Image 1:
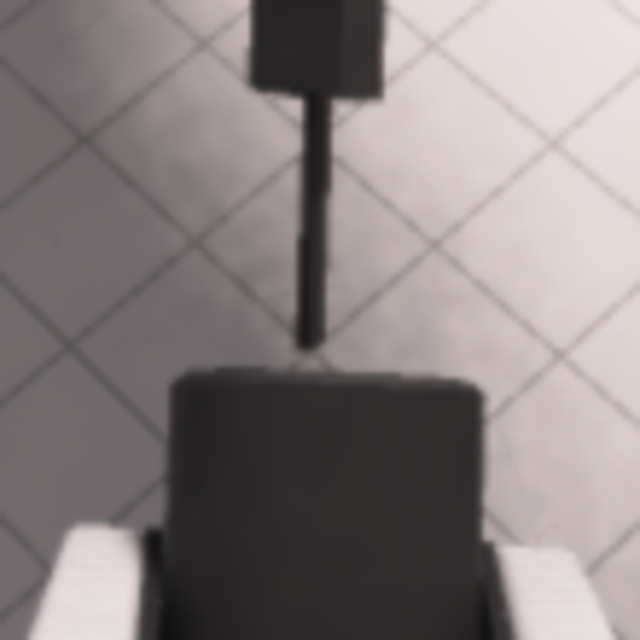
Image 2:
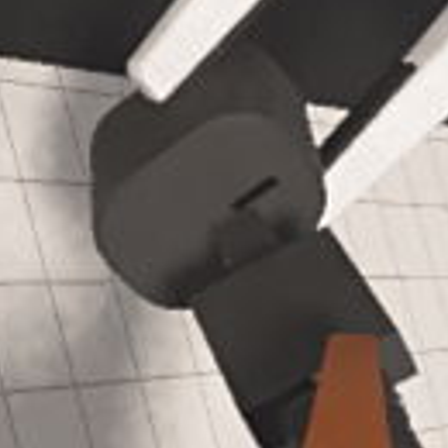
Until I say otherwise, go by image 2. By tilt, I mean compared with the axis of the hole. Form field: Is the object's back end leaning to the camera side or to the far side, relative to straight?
The back end leans 4° to the camera side.

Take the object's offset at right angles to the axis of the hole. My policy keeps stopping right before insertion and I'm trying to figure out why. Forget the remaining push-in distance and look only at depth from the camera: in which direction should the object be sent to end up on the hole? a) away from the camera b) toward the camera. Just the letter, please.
b

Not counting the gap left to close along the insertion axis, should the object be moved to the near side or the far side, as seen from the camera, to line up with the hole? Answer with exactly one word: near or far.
near

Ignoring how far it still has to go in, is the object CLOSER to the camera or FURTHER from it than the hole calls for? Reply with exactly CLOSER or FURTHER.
FURTHER

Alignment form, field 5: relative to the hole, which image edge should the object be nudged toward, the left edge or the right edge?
Right edge

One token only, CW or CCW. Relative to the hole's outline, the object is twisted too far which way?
CW

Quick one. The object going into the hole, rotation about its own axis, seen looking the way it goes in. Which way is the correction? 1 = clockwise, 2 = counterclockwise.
2

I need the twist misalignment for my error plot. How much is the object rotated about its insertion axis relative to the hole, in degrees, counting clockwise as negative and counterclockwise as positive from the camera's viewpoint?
-13°

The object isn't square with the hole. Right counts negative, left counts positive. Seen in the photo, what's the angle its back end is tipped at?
-9°

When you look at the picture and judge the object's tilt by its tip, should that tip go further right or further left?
The tip should go further right.
